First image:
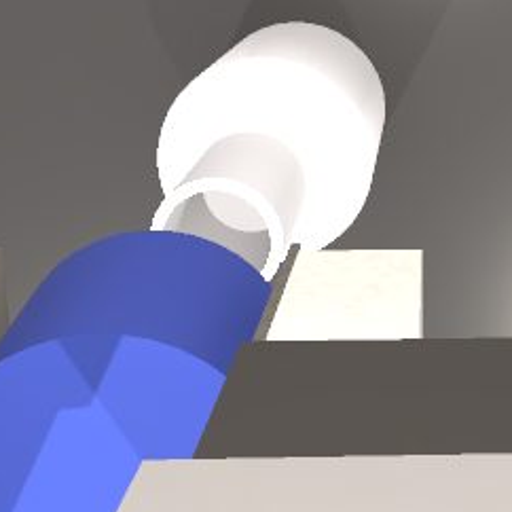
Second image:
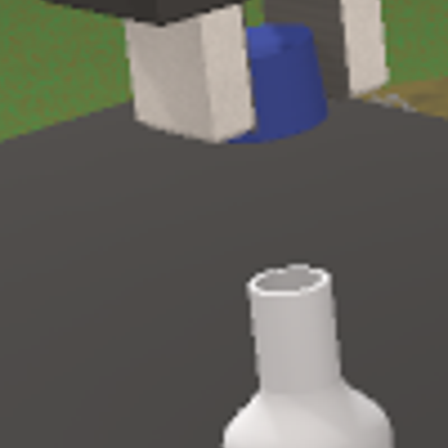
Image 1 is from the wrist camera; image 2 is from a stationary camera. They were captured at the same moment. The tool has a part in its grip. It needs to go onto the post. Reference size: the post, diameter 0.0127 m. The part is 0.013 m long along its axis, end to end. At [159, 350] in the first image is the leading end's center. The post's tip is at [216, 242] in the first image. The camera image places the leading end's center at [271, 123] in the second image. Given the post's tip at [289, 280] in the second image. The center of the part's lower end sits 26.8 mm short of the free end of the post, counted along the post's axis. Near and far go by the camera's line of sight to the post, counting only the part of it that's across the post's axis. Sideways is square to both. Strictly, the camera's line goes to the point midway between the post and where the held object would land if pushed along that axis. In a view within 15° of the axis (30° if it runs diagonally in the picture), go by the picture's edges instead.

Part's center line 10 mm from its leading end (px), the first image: [122, 446]
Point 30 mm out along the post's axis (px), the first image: [107, 420]
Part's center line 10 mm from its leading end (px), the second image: [257, 61]
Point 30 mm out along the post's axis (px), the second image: [268, 96]
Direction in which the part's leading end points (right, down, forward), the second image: [0.13, 0.91, 0.39]
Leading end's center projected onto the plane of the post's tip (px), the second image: [290, 289]
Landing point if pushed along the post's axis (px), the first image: [241, 210]

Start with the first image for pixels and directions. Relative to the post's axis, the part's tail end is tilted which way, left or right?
Right

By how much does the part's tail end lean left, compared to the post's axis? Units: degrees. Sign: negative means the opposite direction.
-5.3

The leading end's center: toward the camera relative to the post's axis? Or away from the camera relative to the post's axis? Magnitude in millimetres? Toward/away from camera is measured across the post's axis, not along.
Toward, 4 mm

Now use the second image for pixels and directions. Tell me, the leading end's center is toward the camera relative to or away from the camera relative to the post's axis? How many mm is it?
Toward, 4 mm

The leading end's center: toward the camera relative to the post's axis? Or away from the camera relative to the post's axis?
Toward
